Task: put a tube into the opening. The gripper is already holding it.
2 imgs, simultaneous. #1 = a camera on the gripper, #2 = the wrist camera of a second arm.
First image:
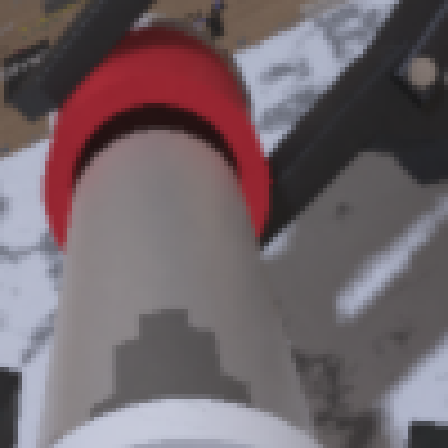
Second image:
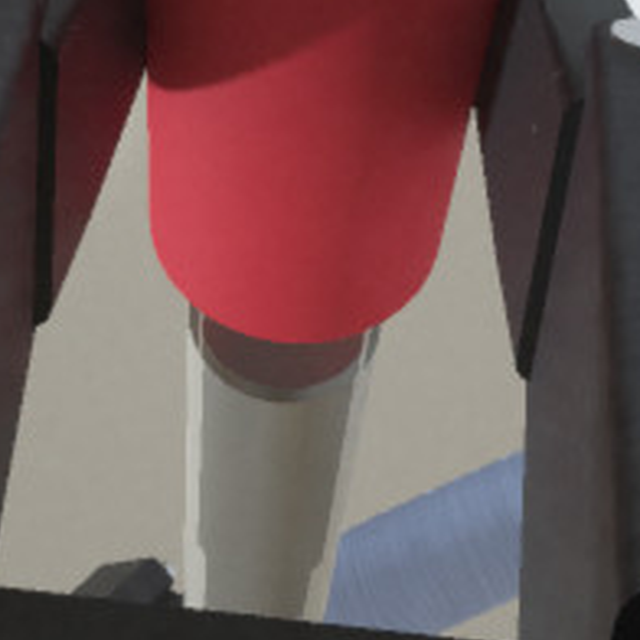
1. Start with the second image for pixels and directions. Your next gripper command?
It's lined up and straight, so guide it straight in.
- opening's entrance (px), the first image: (156, 190)
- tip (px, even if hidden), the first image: (158, 218)
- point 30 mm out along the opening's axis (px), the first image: (159, 236)
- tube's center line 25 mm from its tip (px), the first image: (161, 261)
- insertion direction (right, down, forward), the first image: [-0.01, -0.39, 0.92]
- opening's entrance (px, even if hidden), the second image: (296, 213)
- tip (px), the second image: (285, 310)
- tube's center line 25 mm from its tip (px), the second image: (274, 415)
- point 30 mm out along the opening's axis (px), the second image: (280, 358)
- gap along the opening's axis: 18.9 mm
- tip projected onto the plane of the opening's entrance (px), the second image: (296, 214)
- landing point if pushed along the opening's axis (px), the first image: (156, 190)
